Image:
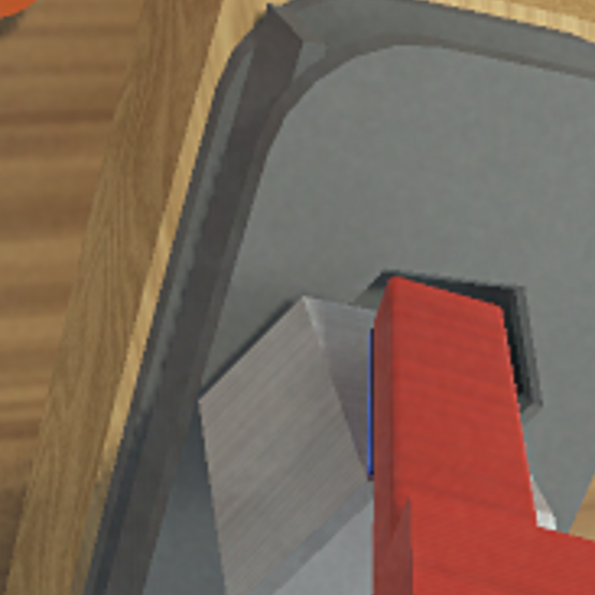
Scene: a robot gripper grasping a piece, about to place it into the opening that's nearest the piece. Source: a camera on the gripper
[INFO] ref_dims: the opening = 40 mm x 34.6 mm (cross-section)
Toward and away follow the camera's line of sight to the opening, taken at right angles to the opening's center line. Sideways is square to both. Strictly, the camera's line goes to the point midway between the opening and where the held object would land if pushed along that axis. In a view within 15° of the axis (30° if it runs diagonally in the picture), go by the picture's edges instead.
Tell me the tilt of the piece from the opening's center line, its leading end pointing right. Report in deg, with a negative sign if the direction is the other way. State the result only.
5
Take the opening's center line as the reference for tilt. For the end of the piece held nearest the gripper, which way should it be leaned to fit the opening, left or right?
right
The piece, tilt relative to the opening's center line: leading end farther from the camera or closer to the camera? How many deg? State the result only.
15° farther
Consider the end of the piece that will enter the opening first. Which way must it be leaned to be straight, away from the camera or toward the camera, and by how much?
Toward the camera, 15°
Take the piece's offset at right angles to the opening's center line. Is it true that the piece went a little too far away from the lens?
No
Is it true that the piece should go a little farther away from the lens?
Yes
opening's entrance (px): (412, 396)
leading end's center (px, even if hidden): (340, 423)
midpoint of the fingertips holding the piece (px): (377, 483)
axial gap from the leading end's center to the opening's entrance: 0.83 cm
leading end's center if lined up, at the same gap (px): (436, 430)
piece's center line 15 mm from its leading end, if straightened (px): (383, 492)
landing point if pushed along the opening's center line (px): (318, 388)
